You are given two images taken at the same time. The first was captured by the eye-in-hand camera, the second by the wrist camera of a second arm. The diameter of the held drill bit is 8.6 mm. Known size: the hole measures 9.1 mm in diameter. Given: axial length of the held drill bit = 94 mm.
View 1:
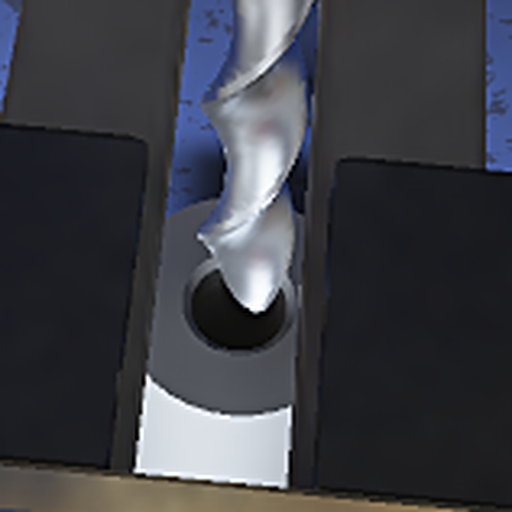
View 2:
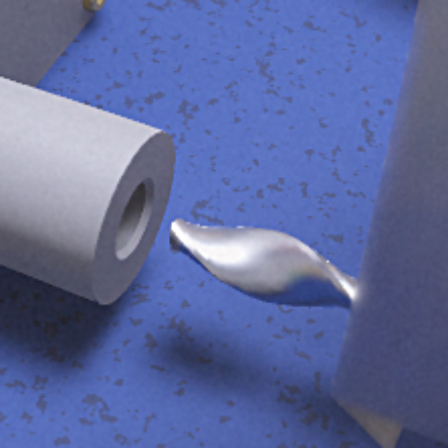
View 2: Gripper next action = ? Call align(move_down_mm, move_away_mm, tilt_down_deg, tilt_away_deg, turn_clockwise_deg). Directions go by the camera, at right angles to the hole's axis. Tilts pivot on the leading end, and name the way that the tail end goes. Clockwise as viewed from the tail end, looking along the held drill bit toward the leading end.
align(-0.1, 0.0, 2, 1, 0)
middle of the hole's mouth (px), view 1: [239, 302]
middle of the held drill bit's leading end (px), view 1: [243, 272]
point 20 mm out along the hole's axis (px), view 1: [250, 194]
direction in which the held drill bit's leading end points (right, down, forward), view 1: [-0.02, 0.58, 0.82]
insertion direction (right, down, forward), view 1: [-0.05, 0.60, 0.80]
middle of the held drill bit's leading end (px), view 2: [178, 235]
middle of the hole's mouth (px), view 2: [135, 218]
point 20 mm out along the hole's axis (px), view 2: [285, 275]
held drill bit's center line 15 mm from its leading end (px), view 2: [293, 274]
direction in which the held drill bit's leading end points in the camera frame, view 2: [-0.91, -0.34, 0.23]
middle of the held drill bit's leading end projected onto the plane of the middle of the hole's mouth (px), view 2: [135, 219]
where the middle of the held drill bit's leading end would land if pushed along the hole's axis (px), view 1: [240, 302]

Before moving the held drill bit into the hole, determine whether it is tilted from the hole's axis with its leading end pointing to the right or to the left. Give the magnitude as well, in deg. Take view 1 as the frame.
right, 1°

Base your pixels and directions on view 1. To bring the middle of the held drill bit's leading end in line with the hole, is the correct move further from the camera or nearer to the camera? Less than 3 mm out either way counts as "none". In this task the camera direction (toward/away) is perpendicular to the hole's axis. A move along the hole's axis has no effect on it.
none
